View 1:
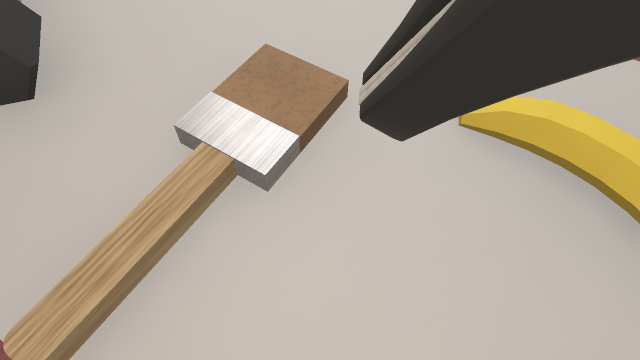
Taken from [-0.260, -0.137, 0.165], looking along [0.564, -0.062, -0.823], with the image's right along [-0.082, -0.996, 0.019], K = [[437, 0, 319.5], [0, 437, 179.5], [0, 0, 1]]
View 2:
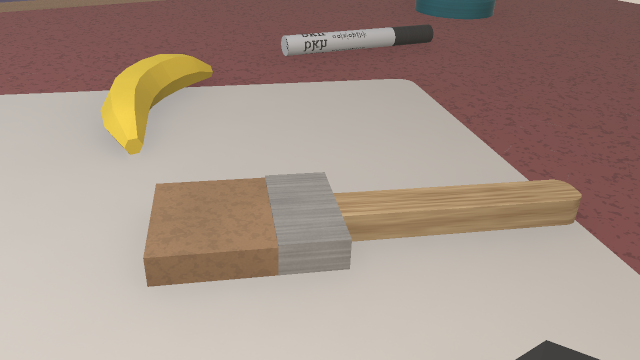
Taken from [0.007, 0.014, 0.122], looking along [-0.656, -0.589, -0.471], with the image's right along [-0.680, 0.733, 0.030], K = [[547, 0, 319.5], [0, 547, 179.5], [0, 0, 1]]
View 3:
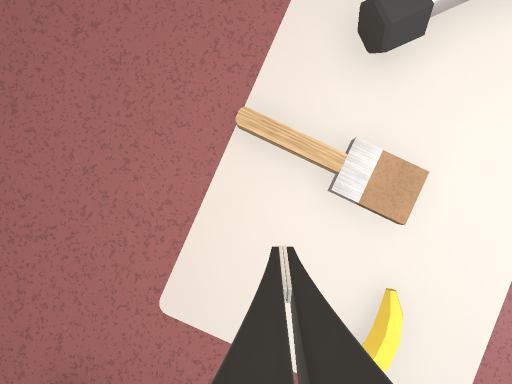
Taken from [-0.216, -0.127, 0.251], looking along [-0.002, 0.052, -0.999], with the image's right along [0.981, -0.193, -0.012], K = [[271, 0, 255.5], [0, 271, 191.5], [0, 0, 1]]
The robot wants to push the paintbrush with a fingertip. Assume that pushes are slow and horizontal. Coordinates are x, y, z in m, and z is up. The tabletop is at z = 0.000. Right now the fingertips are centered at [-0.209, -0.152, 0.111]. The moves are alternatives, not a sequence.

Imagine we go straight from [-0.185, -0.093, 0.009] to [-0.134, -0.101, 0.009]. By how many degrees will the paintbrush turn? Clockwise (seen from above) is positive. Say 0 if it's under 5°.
11

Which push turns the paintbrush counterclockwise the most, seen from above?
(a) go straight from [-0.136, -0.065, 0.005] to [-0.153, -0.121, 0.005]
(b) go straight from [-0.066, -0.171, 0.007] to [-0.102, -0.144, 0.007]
(a)

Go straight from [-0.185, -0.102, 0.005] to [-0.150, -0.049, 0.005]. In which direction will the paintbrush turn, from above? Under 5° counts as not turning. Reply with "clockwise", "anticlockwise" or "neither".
clockwise

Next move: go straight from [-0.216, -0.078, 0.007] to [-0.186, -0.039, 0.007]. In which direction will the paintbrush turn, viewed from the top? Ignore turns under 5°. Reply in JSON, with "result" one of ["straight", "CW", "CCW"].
{"result": "CW"}

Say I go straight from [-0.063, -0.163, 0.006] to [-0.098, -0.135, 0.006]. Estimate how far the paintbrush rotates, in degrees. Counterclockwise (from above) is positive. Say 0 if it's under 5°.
0

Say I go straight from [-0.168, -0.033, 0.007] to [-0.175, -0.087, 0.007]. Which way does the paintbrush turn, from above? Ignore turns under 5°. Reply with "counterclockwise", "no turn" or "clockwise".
counterclockwise

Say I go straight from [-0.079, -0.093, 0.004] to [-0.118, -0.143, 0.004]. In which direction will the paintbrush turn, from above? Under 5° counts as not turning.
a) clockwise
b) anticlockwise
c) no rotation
a
